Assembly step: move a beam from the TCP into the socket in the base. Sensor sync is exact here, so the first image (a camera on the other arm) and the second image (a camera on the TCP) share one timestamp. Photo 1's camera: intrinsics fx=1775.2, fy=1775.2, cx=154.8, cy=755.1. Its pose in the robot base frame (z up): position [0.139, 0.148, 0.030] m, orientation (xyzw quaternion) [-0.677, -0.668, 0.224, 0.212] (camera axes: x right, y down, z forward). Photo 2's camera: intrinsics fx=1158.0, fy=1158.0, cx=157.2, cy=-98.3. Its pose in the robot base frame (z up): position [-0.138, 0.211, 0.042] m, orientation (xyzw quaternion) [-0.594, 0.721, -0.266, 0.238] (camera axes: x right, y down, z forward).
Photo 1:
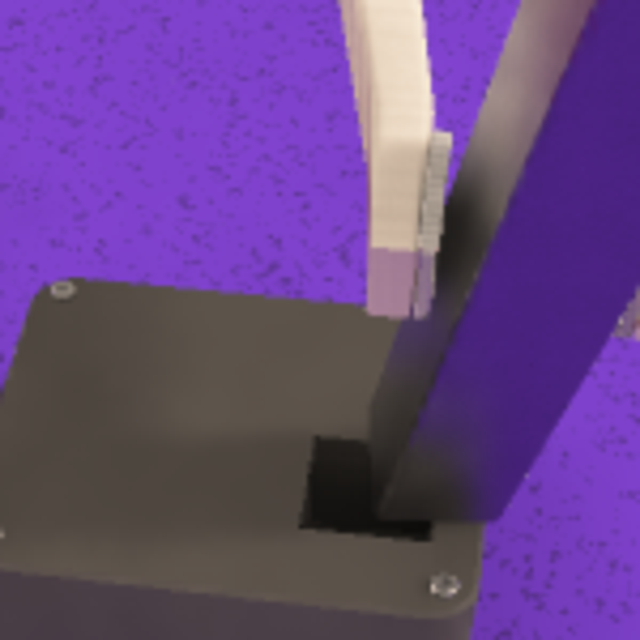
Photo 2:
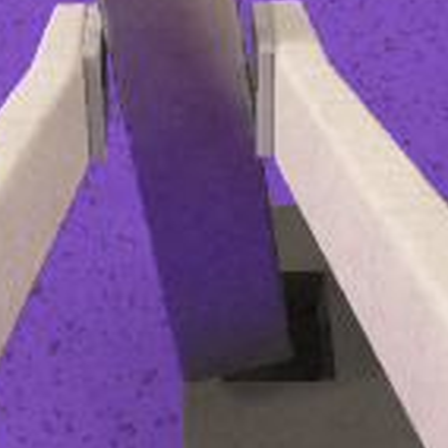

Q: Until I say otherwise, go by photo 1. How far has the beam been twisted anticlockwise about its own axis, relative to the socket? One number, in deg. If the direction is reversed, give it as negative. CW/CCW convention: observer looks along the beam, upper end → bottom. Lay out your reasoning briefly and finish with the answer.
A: Across its bottom, its midline runs from [370, 460] to [498, 463]
Matched to the socket, that would run from [370, 449] to [498, 473]
So it's rolled about 10° anticlockwise
Answer: 10

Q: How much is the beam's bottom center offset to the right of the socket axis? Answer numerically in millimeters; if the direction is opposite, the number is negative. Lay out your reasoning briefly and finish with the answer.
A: Bottom at [434, 461], socket at [372, 487]
Gap along the axis ≈ 5.0 mm
Pushed straight in, it lands at [431, 484]
Its miss has a component of 58.2 px to the right
Scale that way ≈ 6.43 px/mm
Offset = 58.2 / 6.43 = 9.1 mm
Answer: 9.1

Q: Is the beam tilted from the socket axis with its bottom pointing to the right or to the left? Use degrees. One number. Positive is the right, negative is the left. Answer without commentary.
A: -8

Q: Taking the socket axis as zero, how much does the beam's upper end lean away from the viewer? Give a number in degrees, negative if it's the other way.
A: -19

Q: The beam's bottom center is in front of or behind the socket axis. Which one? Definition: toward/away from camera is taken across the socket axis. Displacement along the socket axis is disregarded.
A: Behind

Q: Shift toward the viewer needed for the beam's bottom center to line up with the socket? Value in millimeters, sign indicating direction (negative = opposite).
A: 2.1

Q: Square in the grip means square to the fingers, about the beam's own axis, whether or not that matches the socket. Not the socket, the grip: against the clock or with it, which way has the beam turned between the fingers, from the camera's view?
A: against

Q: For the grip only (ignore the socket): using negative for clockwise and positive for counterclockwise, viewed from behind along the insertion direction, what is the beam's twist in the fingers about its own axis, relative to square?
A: 9°

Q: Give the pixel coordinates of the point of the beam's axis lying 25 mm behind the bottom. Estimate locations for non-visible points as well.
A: [471, 384]

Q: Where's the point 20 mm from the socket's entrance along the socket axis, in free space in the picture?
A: [382, 391]

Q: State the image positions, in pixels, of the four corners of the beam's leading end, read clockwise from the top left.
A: [368, 401], [495, 404], [502, 523], [372, 520]

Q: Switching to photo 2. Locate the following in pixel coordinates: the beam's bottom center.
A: [227, 326]

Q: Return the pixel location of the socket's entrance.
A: [275, 325]

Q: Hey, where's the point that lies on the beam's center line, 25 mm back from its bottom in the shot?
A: [208, 225]

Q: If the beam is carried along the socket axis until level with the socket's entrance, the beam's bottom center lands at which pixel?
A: [226, 337]

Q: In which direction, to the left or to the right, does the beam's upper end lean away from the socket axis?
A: Left

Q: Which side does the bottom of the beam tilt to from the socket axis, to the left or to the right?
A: Right
